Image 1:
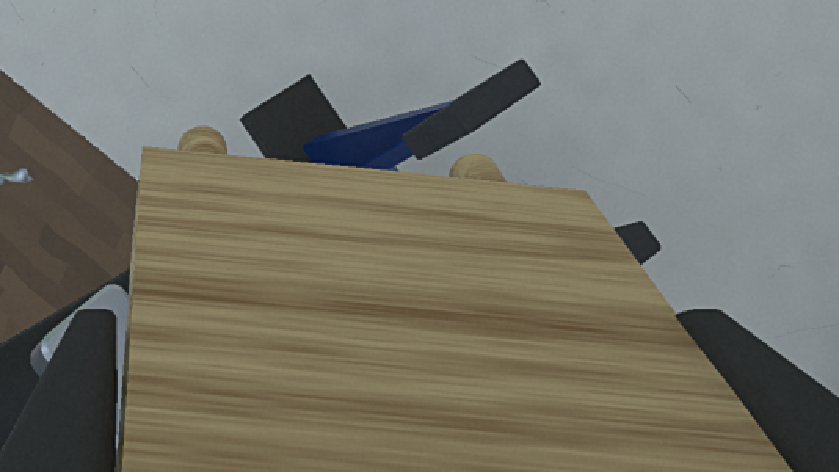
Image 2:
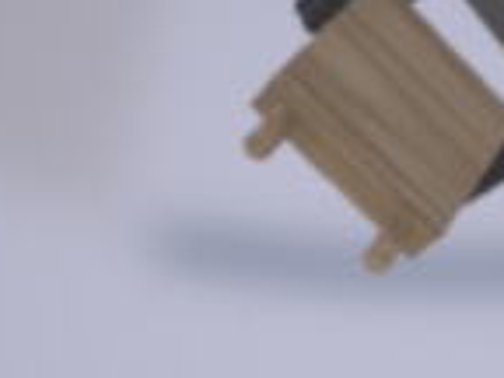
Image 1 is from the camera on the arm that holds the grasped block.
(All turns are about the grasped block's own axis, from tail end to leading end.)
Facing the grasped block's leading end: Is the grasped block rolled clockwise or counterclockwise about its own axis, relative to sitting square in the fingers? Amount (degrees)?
5 deg counterclockwise

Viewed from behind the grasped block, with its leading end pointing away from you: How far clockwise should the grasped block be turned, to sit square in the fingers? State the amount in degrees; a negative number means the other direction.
-5

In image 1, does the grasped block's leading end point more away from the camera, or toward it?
away

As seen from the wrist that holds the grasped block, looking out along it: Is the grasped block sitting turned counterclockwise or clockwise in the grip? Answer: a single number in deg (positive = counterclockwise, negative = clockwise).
-5

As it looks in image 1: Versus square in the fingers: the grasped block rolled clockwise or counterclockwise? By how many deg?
5 deg clockwise
